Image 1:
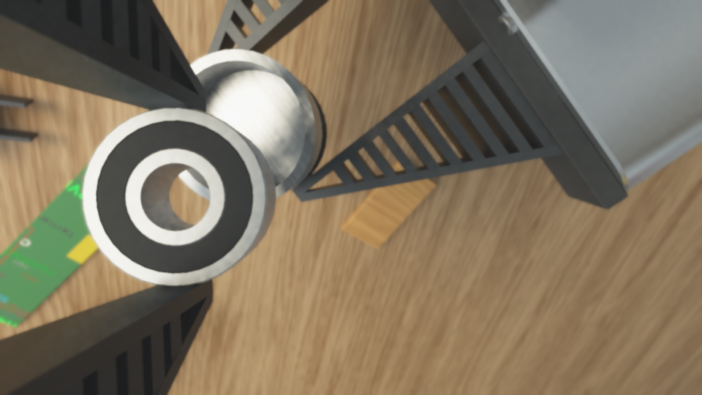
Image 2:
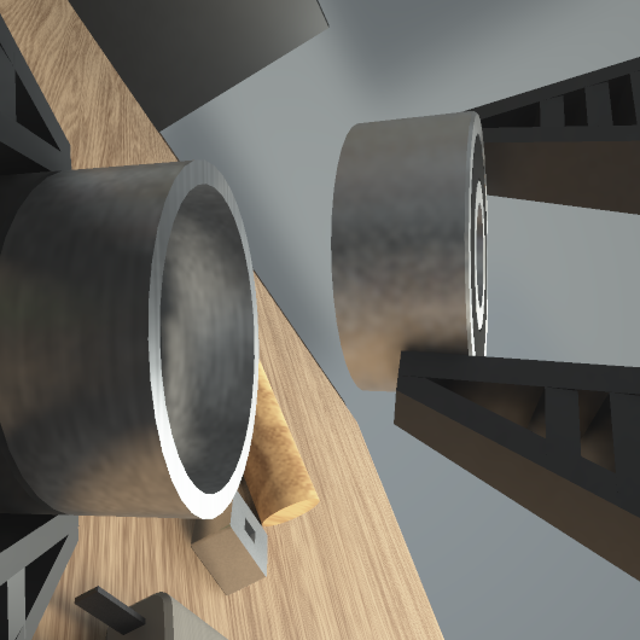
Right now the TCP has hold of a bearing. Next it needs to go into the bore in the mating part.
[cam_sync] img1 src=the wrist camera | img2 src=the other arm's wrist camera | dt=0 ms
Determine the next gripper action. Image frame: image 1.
Tilt the bearing's rear end 6.2° toward the bottom of the picture and 7.1° to the far side, pivoting on its leading end. Shift the bearing 12.0 mm toward the top of the picture and 4.4 mm to the near side. Then slide it straight in.
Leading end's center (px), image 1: [199, 196]
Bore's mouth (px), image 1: [237, 130]
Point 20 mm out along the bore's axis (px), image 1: [197, 126]
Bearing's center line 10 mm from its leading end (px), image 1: [179, 196]
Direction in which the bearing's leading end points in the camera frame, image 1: [-0.06, -0.01, 1.00]
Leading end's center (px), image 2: [368, 259]
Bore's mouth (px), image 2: [217, 338]
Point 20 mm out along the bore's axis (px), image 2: [431, 332]
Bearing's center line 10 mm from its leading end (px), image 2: [464, 256]
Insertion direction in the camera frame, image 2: [-0.98, 0.03, 0.19]
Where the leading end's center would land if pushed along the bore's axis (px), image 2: [242, 265]
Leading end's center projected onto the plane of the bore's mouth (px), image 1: [226, 188]
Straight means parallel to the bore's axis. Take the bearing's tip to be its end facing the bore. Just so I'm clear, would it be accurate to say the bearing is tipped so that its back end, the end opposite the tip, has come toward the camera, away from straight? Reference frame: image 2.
Yes
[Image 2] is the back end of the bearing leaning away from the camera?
no
